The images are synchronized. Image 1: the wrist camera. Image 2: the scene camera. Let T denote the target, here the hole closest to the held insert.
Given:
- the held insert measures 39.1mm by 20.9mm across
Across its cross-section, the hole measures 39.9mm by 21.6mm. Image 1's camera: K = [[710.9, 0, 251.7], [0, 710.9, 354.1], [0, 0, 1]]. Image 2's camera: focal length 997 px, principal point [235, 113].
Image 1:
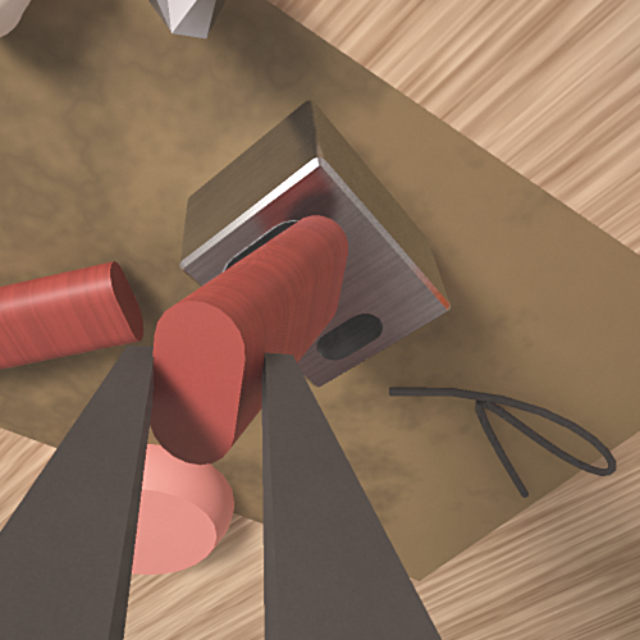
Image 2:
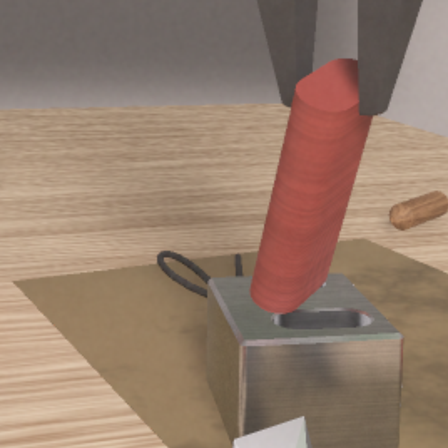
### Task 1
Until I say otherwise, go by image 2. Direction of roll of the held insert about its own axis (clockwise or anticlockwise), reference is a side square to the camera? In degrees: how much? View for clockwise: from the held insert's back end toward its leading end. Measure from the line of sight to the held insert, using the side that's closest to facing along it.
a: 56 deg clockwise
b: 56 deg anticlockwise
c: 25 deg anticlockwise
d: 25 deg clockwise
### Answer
d

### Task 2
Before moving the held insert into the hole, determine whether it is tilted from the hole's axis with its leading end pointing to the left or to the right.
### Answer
left

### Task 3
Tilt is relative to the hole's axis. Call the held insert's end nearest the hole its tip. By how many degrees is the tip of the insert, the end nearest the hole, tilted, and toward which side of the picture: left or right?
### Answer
10° to the left

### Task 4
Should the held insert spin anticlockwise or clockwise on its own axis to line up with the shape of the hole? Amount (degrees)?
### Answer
clockwise, 44 deg

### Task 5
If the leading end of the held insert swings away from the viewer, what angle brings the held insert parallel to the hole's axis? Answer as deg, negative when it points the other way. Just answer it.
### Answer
-26

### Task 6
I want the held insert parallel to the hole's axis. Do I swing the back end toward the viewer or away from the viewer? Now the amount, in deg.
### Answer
away, 26 deg
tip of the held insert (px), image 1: [312, 273]
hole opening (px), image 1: [273, 264]
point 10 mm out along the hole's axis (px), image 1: [274, 280]
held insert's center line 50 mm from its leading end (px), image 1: [263, 320]
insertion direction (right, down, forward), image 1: [-0.01, -0.67, 0.74]
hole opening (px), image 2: [322, 318]
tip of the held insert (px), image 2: [289, 282]
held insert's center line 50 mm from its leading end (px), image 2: [314, 185]
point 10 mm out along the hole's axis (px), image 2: [323, 294]
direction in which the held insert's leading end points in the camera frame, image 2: [-0.15, 0.81, 0.56]
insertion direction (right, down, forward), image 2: [-0.02, 0.99, 0.14]
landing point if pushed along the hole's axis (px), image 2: [288, 316]
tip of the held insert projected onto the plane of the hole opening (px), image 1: [309, 250]
